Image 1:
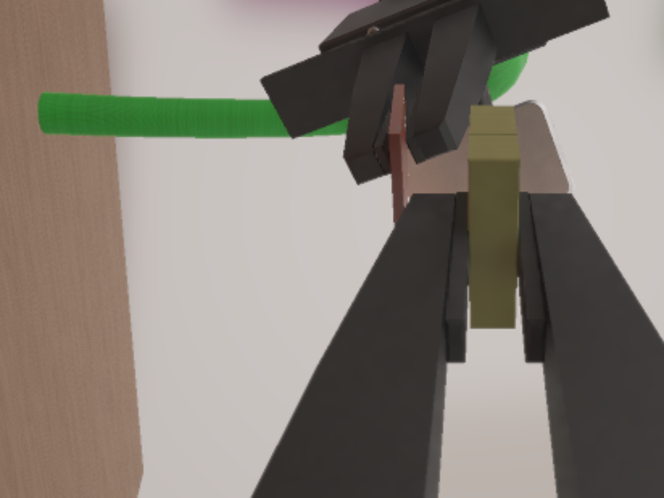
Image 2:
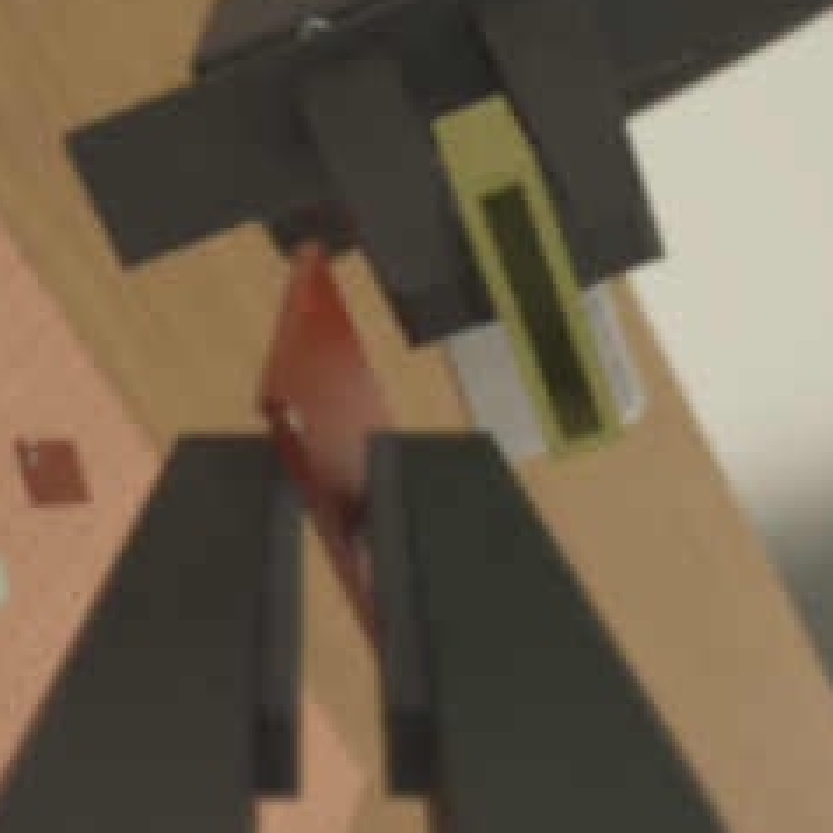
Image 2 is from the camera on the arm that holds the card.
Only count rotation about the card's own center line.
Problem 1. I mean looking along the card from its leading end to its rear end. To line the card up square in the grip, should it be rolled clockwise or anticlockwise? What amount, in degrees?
anticlockwise, 22°
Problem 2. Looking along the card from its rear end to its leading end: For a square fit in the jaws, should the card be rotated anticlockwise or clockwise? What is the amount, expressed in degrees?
clockwise, 22°
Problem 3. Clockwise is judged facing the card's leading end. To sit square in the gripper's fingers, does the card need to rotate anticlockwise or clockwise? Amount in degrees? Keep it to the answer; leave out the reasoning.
anticlockwise, 22°
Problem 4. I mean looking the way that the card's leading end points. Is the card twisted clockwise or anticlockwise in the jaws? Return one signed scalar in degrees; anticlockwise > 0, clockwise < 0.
22
